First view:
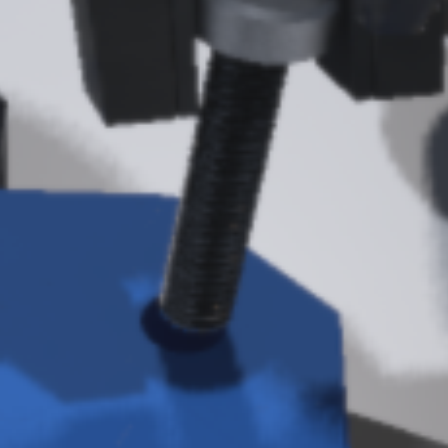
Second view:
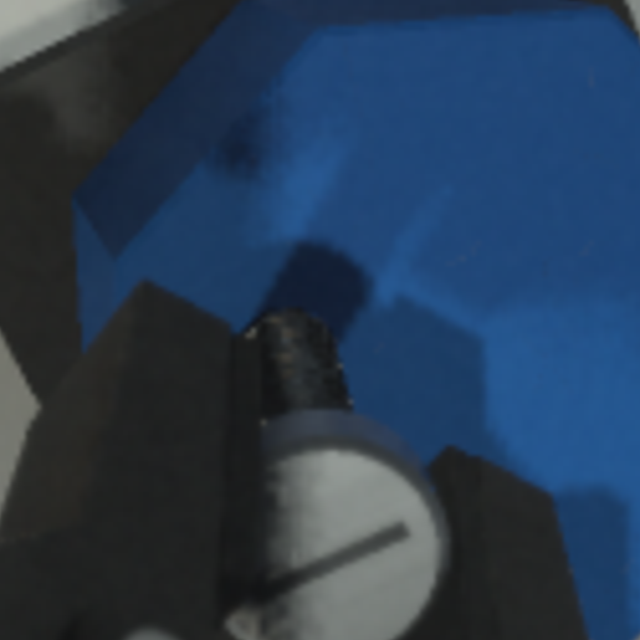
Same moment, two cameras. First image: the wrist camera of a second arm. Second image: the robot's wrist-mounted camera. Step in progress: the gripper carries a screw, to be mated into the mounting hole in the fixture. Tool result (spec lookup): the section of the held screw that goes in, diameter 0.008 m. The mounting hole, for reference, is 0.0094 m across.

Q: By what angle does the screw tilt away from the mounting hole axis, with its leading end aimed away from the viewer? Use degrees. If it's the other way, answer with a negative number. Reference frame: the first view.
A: -8

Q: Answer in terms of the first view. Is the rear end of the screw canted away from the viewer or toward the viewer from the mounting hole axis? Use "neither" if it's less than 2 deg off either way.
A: Away

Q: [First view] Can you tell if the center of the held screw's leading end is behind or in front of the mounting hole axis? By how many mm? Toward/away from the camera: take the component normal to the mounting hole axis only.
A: 0.9 mm in front

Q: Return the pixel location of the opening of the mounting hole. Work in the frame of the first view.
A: (184, 321)

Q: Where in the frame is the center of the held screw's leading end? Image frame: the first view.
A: (194, 311)

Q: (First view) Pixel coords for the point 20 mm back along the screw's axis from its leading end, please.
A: (228, 156)

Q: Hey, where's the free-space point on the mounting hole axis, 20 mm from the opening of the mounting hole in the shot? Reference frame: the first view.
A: (191, 183)

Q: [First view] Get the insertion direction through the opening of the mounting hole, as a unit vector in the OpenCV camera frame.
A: [0.01, 0.76, 0.65]

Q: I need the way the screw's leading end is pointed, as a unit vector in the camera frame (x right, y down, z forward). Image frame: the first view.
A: [-0.13, 0.83, 0.55]

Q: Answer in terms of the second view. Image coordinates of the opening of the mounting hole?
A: (284, 360)

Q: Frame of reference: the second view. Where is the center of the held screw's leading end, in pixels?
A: (290, 353)

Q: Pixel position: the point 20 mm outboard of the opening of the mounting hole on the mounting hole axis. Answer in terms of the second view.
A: (347, 437)

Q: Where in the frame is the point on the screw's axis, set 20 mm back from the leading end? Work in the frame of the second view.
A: (304, 436)

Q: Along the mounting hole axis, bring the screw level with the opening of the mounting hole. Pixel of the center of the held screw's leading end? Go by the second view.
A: (283, 345)

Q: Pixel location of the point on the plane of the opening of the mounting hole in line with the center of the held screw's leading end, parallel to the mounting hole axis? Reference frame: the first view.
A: (194, 327)
